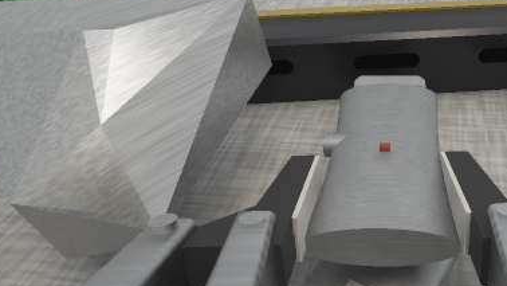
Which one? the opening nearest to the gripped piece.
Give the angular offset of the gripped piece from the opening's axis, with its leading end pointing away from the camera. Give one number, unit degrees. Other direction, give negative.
6
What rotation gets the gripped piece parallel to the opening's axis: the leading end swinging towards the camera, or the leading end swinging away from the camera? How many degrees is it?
6° towards
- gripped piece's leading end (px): (389, 82)
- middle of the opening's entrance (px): (386, 61)
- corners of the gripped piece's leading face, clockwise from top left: (356, 75), (423, 75), (422, 89), (357, 89)
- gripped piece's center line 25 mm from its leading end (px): (387, 117)
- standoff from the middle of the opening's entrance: 16.0 mm
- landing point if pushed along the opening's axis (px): (386, 61)
